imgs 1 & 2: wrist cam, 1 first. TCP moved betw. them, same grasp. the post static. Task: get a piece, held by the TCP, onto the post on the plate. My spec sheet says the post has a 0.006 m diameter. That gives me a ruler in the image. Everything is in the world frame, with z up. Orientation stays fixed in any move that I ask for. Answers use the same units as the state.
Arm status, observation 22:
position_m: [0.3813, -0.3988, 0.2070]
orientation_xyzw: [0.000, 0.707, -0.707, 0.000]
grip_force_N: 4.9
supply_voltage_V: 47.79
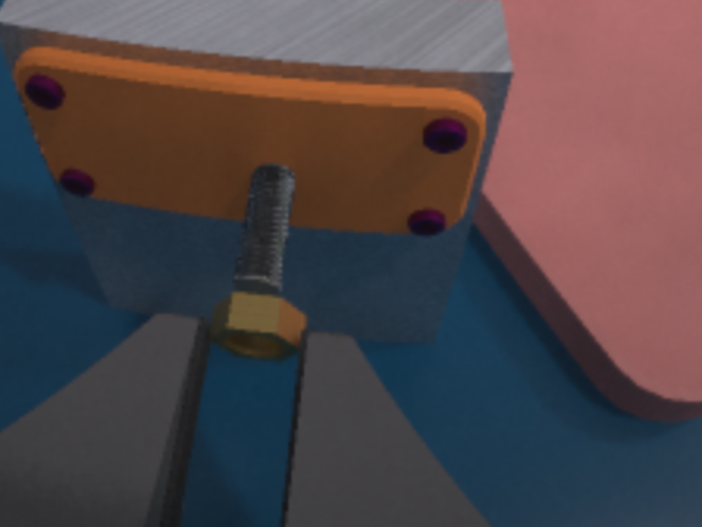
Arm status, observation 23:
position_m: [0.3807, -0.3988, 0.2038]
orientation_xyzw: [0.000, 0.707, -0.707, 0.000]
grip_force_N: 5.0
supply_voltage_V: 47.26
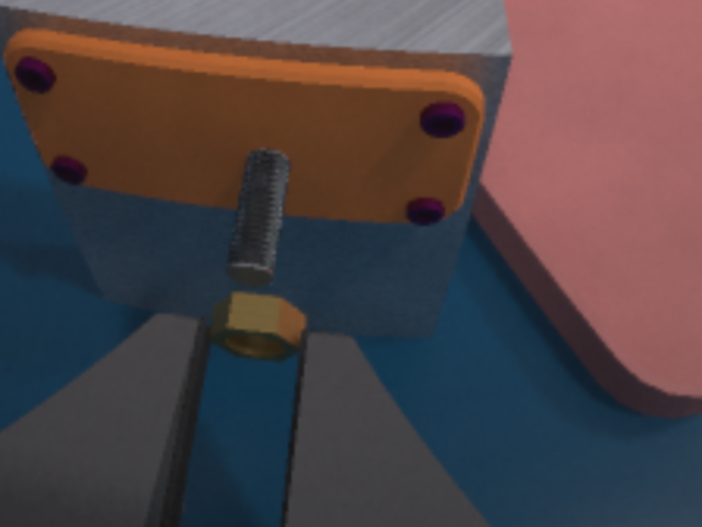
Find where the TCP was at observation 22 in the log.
[0.3813, -0.3988, 0.2070]
